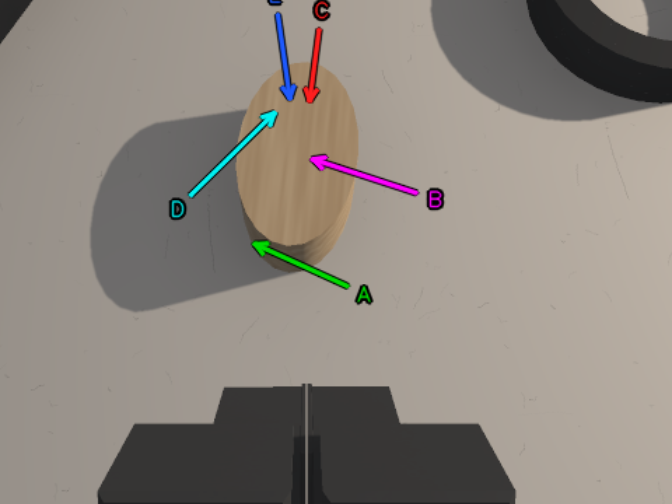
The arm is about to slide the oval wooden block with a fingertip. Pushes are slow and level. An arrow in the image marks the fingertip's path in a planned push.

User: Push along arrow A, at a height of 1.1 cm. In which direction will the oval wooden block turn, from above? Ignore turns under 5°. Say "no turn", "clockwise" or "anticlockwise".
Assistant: clockwise
